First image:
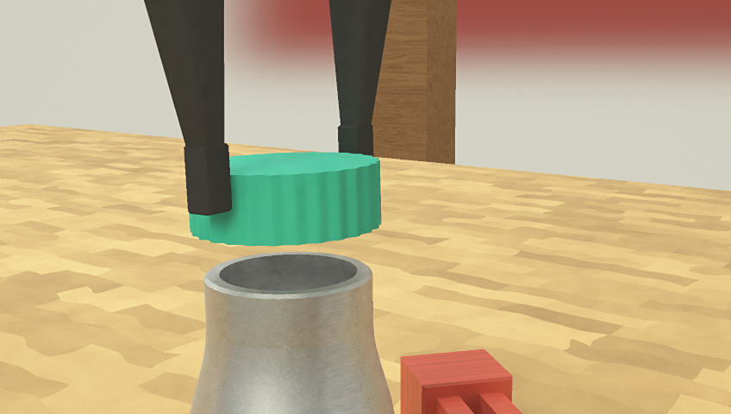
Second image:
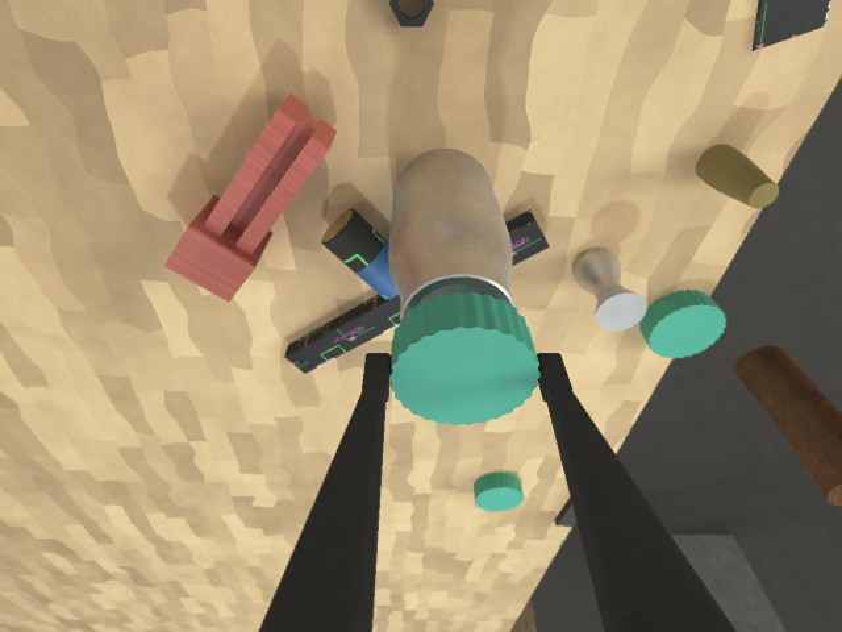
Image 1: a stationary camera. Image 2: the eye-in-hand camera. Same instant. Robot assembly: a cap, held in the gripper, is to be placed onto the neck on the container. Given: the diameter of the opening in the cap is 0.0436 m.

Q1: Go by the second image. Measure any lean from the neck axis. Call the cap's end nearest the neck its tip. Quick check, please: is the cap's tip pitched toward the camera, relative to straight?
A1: Yes
